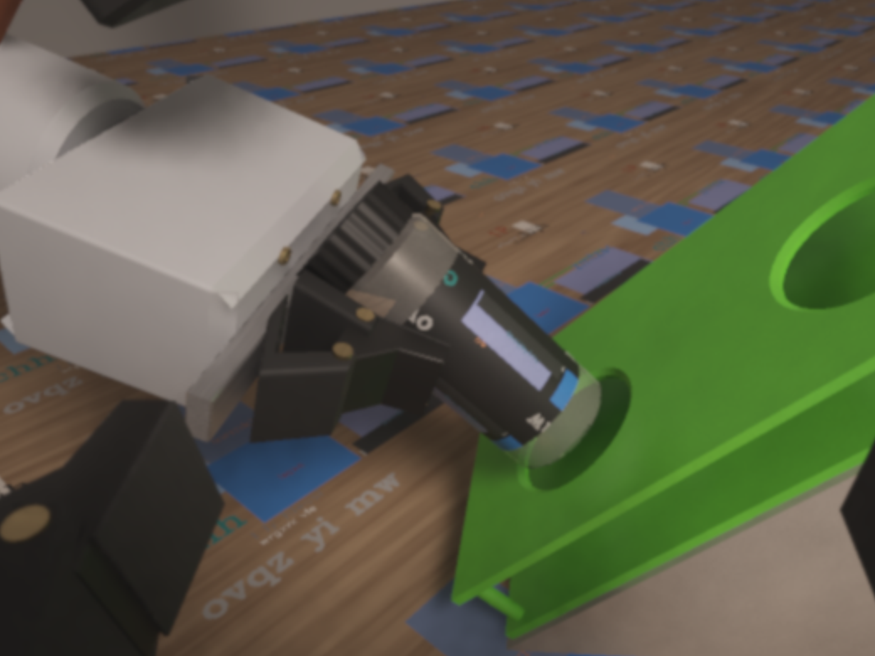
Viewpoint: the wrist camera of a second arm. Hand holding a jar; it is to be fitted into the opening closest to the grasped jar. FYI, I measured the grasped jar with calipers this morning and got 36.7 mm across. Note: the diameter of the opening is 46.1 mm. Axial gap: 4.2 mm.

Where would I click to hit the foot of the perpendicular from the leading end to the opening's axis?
(562, 420)
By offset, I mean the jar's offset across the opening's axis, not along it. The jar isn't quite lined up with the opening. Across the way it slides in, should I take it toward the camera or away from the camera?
away
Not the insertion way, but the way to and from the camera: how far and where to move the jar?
2 mm farther from the camera
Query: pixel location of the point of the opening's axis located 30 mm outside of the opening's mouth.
(507, 371)
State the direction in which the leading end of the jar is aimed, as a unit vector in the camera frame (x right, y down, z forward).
[0.69, 0.61, 0.38]
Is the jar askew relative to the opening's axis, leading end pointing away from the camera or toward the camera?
toward
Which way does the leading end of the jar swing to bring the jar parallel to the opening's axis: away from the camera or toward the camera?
away
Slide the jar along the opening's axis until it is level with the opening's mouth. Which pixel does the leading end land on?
(570, 432)
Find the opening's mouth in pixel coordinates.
(571, 427)
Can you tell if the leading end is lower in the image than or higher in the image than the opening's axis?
lower
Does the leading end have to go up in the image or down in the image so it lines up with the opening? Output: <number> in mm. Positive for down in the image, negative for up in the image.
-2
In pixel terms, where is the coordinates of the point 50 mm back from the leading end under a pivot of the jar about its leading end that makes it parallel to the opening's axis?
(447, 326)
